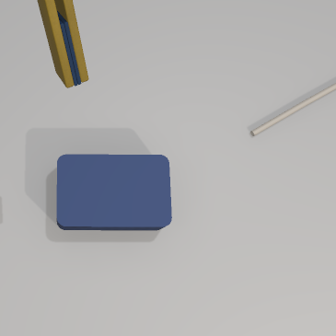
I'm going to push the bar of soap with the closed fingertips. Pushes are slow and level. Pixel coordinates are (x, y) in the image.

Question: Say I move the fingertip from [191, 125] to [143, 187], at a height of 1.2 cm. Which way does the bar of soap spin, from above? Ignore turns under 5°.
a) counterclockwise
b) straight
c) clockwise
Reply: c
